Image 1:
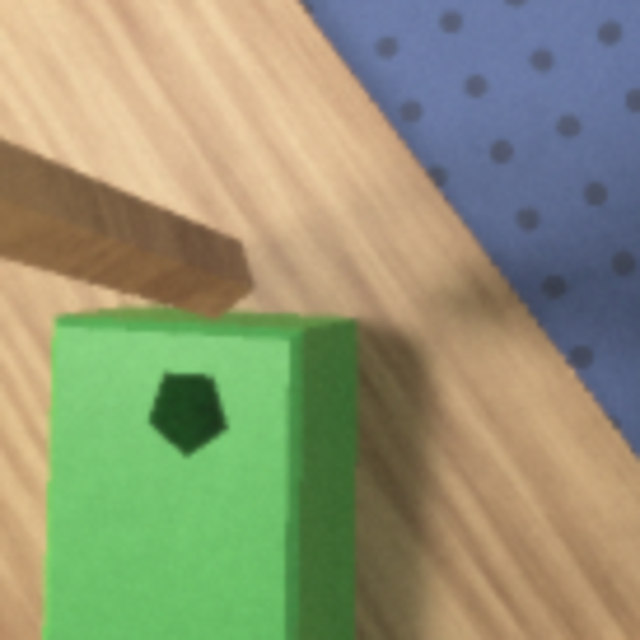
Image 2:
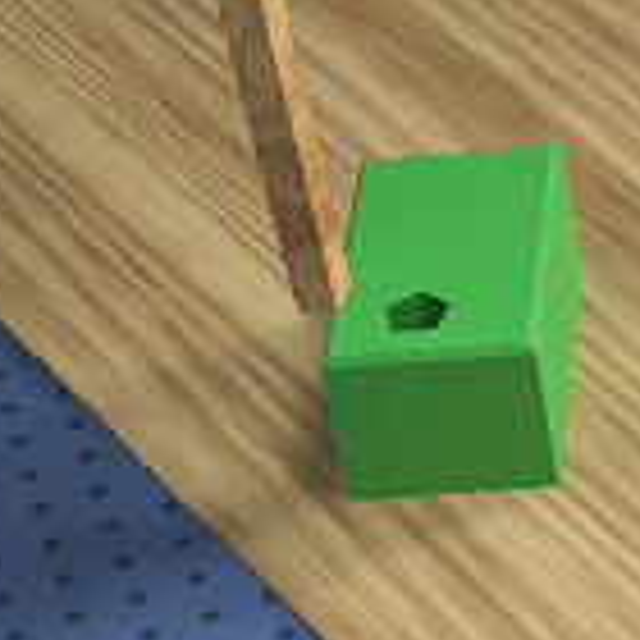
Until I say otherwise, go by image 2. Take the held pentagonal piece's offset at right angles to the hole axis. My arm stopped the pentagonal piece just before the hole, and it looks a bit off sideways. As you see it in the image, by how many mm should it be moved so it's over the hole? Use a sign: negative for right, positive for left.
-13.1 mm
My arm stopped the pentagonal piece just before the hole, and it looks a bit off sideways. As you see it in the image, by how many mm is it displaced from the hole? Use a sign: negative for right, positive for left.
+13.1 mm
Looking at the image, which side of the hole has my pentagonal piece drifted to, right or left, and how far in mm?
Left, 13.1 mm
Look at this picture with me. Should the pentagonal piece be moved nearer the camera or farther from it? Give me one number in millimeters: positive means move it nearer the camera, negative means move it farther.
-14.2 mm
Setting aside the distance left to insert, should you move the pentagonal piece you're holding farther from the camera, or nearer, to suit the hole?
Farther
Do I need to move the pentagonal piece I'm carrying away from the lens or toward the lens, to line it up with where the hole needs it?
I need to move it away from the lens.
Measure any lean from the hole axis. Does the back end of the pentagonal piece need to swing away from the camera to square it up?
Yes
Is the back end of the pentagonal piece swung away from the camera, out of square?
No
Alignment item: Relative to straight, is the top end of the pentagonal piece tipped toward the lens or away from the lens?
The top end is tipped 9° toward the lens.
